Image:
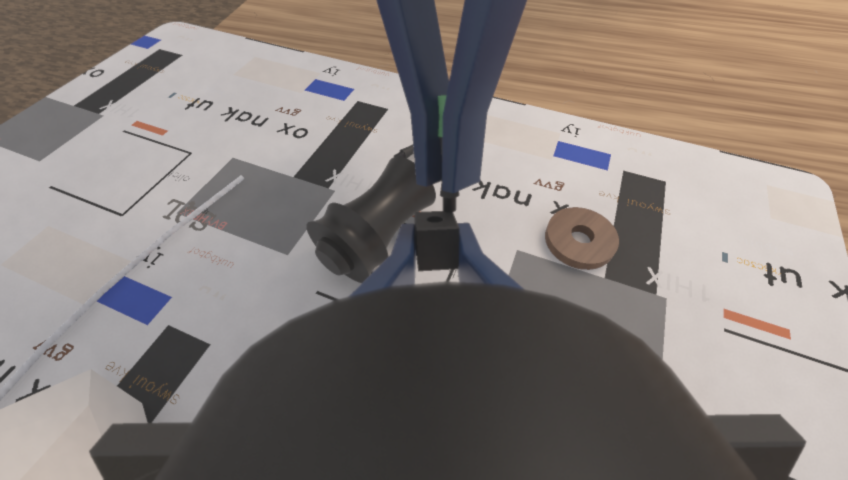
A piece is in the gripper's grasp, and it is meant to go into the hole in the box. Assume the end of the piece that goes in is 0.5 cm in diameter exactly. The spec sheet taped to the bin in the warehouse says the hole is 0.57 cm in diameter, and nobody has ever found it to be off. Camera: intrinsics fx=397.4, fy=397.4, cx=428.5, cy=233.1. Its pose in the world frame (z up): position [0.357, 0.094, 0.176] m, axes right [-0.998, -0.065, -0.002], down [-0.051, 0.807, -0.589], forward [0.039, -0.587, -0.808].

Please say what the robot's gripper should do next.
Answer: Shift the piece 5.2 mm left and 8.0 mm towards the camera. Then slide it straight in.
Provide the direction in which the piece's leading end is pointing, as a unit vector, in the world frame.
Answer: [-0.05, 0.49, -0.87]
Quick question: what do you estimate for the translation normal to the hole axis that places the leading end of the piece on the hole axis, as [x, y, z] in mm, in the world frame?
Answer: [4.9, 7.2, 3.8]
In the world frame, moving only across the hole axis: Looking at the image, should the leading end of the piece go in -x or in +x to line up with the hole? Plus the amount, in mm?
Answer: +x, 4.9 mm
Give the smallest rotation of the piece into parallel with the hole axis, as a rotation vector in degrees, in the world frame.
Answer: [0, 0, 0]
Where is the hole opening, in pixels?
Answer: (435, 219)
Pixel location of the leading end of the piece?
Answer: (449, 210)
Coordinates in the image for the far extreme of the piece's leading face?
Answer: (449, 207)
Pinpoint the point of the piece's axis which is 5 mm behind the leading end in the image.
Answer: (449, 197)
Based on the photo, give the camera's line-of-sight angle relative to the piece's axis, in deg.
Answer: 69°
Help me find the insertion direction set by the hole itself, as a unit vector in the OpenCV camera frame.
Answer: [0.02, 0.91, 0.41]
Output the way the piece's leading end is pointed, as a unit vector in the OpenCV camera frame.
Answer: [0.02, 0.91, 0.41]
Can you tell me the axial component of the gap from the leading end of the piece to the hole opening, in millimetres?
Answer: 0.1 mm
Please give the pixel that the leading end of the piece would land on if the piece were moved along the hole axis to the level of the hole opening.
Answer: (449, 210)
